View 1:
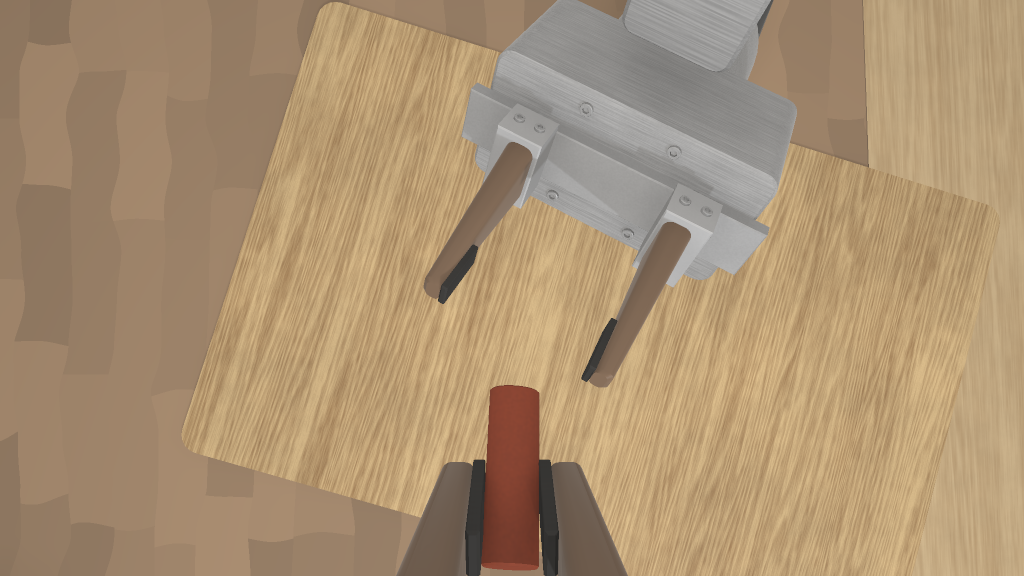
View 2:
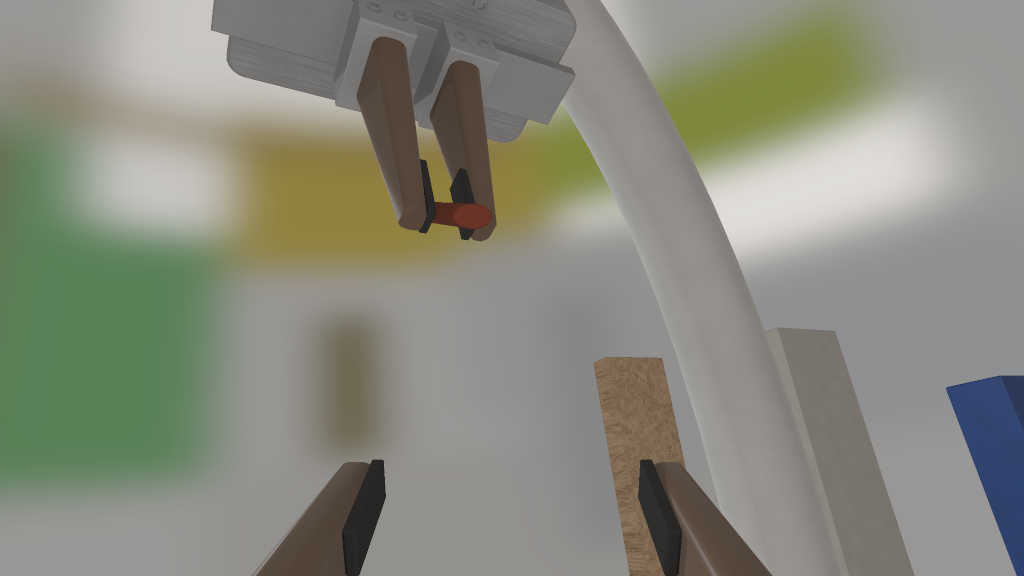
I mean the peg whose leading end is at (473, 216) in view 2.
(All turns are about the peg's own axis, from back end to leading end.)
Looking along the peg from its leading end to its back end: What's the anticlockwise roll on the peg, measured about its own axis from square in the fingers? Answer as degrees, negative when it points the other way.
8.6
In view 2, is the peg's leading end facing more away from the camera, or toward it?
toward
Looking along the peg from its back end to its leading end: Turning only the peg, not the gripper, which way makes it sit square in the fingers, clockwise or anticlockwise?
anticlockwise
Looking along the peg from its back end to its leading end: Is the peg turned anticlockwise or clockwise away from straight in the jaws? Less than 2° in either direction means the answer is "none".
clockwise
